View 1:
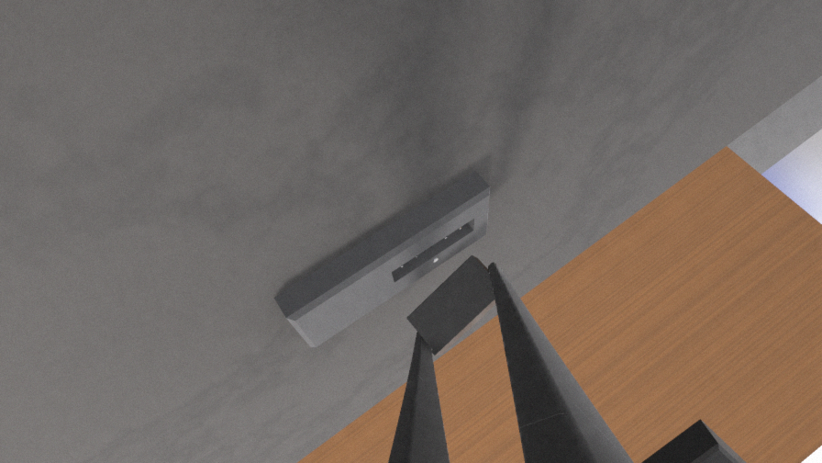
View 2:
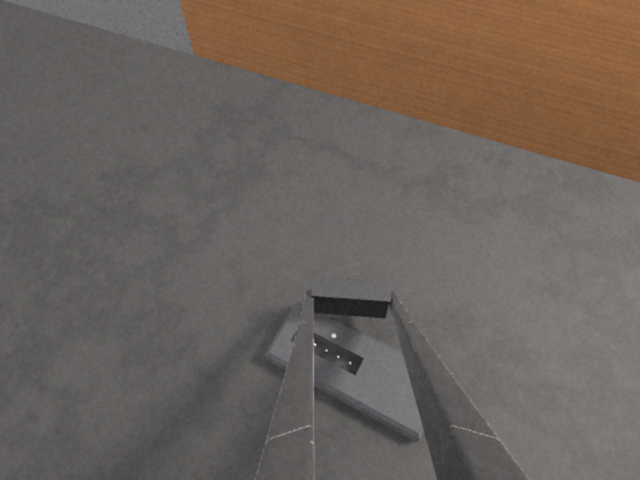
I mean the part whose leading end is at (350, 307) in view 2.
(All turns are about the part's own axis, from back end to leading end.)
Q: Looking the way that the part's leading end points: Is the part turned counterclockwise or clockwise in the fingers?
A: Clockwise
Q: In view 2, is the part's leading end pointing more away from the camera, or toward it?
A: Away
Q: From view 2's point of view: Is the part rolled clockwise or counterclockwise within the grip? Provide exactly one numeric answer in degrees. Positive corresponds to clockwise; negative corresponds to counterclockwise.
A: 6
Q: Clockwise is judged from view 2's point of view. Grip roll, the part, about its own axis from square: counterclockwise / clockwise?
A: Clockwise
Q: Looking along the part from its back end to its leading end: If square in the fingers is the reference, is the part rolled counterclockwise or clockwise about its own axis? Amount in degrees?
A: 6° clockwise
